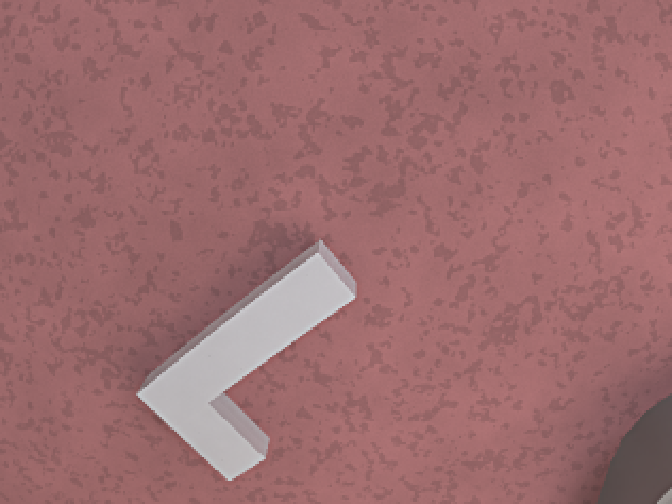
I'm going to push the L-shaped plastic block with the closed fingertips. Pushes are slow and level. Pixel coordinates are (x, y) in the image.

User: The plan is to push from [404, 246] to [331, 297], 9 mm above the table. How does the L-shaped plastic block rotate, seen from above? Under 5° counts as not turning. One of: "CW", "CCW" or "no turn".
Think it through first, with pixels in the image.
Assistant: In the image, it goes mostly left.
The center of mass is at [235, 366].
The push's line passes through the center of mass.
Pushing left, through the center of mass, slides it with almost no turn.
Answer: no turn
